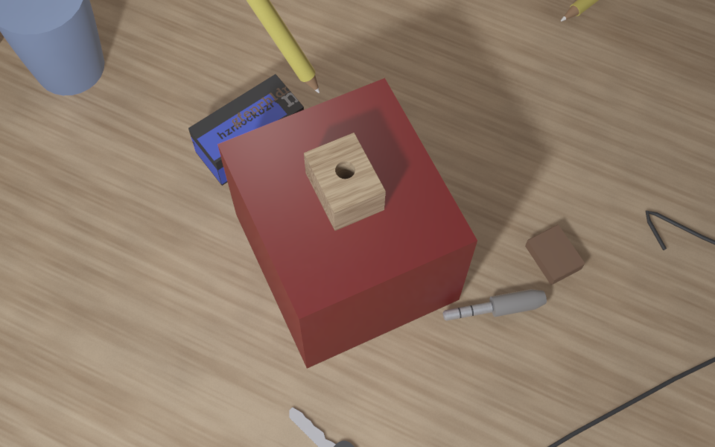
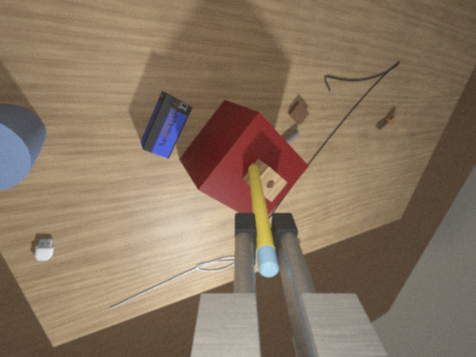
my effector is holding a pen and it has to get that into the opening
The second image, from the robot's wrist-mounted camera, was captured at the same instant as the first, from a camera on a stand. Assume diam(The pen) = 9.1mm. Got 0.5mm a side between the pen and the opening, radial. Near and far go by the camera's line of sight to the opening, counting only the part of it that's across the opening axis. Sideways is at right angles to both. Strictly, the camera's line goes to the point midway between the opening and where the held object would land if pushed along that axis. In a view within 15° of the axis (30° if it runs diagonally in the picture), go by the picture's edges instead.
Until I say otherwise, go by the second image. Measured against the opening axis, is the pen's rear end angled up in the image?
No

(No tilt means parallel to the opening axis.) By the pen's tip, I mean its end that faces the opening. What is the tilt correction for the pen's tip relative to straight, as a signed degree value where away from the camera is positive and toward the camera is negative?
-20°

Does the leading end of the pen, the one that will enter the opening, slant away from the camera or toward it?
away

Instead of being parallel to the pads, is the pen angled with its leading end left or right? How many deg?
0°

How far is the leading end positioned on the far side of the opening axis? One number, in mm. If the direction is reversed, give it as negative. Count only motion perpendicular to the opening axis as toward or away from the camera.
-43

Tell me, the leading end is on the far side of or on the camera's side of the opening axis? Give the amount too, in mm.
Camera's side, 43 mm

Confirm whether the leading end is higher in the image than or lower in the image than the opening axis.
Higher

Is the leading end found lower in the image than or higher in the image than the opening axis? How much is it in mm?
Higher, 5 mm
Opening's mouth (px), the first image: (345, 170)
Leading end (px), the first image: (318, 92)
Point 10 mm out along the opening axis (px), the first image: (345, 160)
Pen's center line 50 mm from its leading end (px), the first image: (274, 25)
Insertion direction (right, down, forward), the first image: [-0.01, 0.42, 0.91]
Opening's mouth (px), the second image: (270, 184)
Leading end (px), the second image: (252, 163)
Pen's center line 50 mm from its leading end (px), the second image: (256, 189)
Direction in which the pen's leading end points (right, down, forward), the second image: [0.00, -0.45, 0.89]
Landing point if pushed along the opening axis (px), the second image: (248, 160)
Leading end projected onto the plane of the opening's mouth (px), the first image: (319, 100)

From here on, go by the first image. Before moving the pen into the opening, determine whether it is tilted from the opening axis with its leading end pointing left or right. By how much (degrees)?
Right, 23°
